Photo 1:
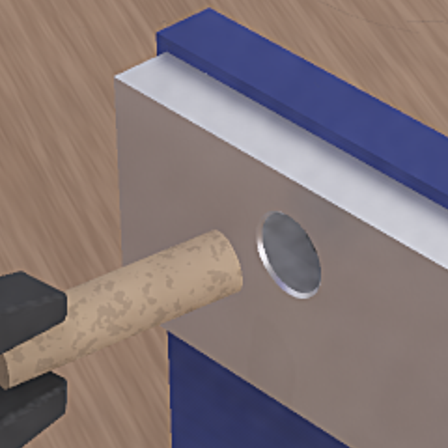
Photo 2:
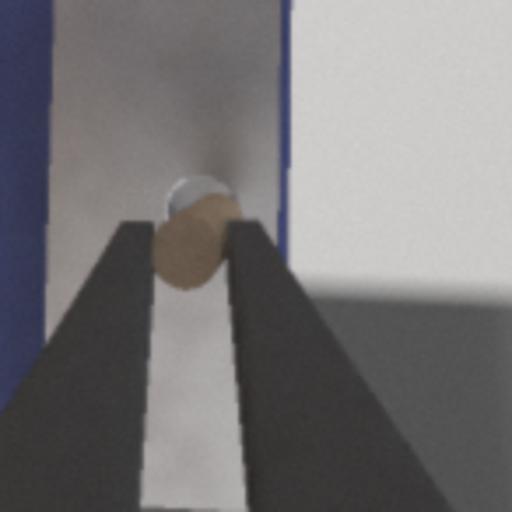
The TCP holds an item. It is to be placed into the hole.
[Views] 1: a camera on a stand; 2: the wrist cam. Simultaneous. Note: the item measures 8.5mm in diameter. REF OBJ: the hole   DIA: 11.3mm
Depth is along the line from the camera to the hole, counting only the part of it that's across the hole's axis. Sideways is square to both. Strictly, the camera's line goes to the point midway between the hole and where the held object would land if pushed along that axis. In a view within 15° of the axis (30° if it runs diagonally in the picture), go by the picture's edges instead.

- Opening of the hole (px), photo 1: (288, 254)
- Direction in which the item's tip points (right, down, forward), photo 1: [0.83, -0.32, 0.46]
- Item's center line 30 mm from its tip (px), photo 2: (188, 248)
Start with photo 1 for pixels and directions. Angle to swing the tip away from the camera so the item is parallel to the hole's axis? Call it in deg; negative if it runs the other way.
12
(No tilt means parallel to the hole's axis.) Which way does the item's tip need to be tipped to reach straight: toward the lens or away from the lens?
Away from the lens, by 12°.
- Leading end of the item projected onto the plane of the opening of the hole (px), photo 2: (219, 203)
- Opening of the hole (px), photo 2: (202, 213)
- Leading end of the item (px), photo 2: (216, 222)
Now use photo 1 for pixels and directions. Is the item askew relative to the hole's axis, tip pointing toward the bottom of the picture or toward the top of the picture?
Down
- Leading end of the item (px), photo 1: (225, 260)
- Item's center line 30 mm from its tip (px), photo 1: (14, 348)
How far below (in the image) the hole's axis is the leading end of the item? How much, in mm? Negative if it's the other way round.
-3.1
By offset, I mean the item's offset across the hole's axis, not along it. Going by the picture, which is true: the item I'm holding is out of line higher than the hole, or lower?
higher
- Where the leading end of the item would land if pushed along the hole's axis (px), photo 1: (279, 232)
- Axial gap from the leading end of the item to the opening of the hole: 9.3 mm
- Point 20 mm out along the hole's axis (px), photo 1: (171, 318)
